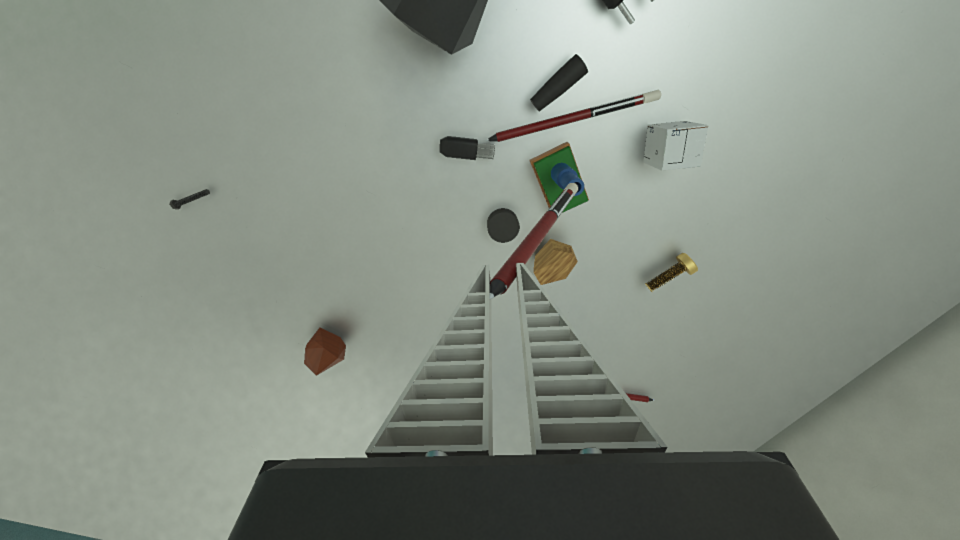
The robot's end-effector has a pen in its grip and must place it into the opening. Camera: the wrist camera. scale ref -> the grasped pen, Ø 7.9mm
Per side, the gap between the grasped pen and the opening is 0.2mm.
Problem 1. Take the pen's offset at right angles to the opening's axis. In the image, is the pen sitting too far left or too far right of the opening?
Left
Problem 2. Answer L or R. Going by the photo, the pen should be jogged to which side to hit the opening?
R
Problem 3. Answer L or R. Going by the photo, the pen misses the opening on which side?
L
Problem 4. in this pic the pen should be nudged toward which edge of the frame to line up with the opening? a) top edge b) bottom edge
b
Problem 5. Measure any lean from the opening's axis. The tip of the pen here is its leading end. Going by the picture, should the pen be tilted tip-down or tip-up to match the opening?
tip-down
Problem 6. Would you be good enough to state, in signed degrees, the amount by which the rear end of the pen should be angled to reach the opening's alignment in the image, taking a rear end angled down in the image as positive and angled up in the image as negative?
-3°
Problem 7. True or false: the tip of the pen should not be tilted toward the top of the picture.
True
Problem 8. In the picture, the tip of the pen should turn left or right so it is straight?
left
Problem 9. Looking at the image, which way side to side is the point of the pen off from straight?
Right
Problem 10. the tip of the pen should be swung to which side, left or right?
left
